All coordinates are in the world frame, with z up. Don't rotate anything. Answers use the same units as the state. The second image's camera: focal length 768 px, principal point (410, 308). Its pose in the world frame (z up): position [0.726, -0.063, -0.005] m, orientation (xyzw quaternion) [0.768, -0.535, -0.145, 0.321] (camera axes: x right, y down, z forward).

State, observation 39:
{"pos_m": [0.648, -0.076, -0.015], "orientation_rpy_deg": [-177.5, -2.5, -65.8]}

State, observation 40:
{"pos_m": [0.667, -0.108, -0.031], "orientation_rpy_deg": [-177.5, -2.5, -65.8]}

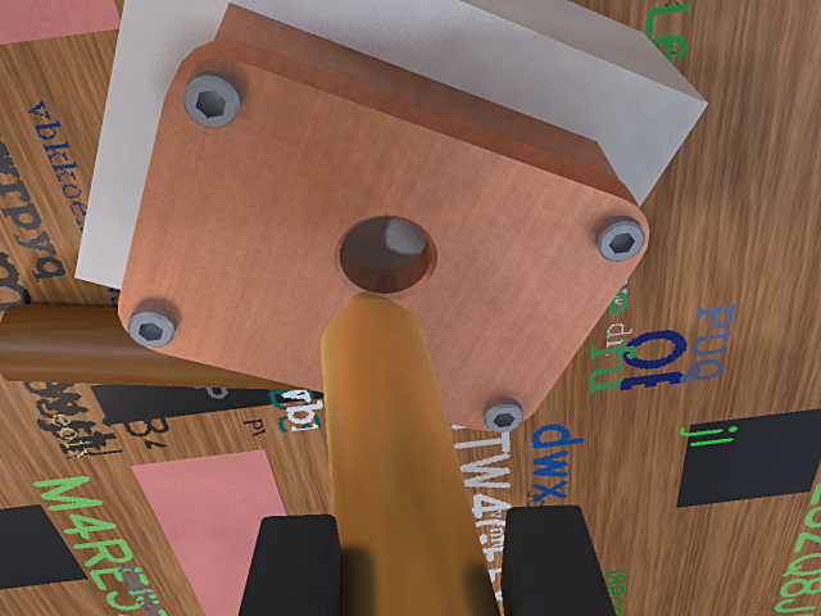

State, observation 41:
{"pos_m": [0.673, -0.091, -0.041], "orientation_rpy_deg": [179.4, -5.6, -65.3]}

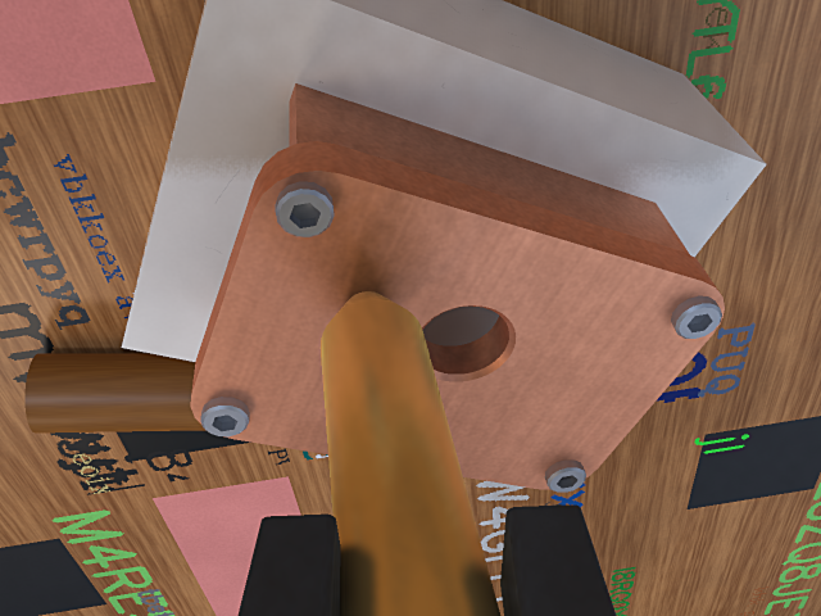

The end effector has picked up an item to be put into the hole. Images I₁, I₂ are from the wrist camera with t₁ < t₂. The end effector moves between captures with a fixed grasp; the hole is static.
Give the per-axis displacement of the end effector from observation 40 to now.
[0.006, 0.017, -0.010]
